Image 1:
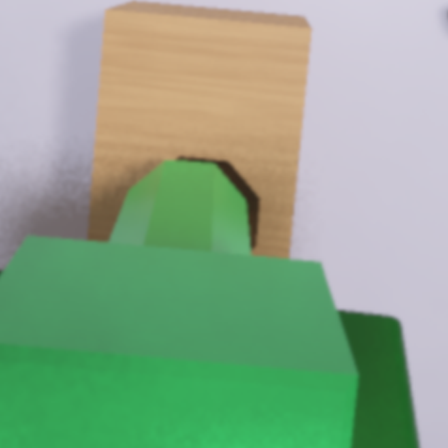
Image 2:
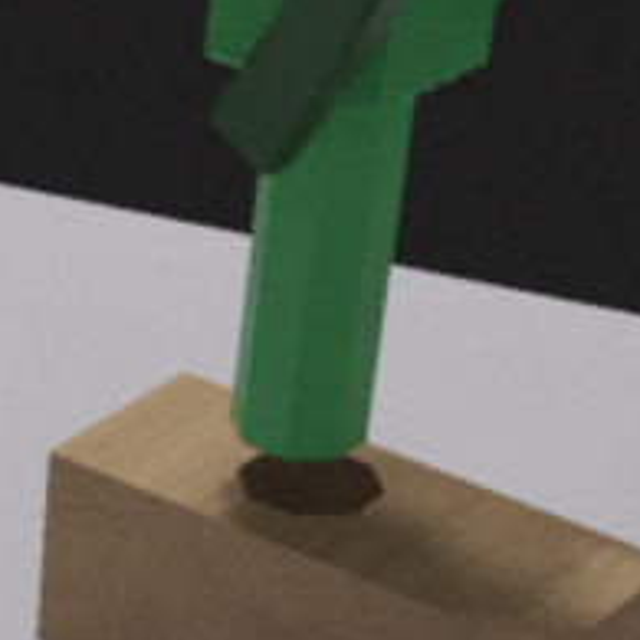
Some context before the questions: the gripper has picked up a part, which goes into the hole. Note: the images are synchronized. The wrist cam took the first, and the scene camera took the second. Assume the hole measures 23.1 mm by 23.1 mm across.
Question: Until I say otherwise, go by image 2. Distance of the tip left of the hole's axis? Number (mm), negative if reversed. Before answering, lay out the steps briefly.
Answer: Tip at (297, 435), hole at (310, 480)
Gap along the axis ≈ 8.6 mm
Pushed straight in, it lands at (292, 480)
Its miss has a component of 18.1 px left
Scale that way ≈ 6.06 px/mm
Offset = 18.1 / 6.06 = 3.0 mm
Answer: 3.0
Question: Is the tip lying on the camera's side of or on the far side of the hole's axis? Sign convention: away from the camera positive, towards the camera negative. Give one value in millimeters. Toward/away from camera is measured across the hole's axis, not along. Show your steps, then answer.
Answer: Image 2: tip at (297, 435), hole at (310, 480)
Image 1: tip at (185, 216), hole at (199, 216)
Let g be the gap along the axis, d the offset away from image 2's camera, and s the offset to the right in image 2
s ≈ -3.0 mm
In image 2 it looks 7.2 mm out along the axis: 0.88 g + 0.48 d = 7.2
In image 1 it looks 0.7 mm out along the axis: 0.29 g - 0.62 d + 0.73 s = 0.7
Solving: g = 8.5 mm, d = -0.7 mm
Answer: -0.7
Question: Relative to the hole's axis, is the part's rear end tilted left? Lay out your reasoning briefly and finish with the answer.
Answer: Tip at (297, 435)
50 mm back along its center line: (334, 153)
If it were straight, that would be at (325, 157)
The difference has a component of 8.3 px right
At about 6.32 px/mm, that's 8.3 / 6.32 = 1.3 mm
Its rear end leans asin(1.3 / 50) = 1° that way, so its tip points left
Answer: no
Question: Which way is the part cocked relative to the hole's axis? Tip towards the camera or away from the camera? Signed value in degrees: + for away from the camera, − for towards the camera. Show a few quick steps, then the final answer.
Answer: Tip at (297, 435)
50 mm back along its center line: (334, 153)
If it were straight, that would be at (325, 157)
The difference has a component of 5.8 px away from the camera
At about 2.57 px/mm, that's 5.8 / 2.57 = 2.3 mm
Its rear end leans asin(2.3 / 50) = 3° that way, so its tip points towards the camera
Answer: -3
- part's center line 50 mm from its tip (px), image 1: (170, 328)
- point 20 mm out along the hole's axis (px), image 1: (190, 249)
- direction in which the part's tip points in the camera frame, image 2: [-0.08, 0.89, 0.45]
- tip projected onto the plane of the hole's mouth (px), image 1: (189, 204)
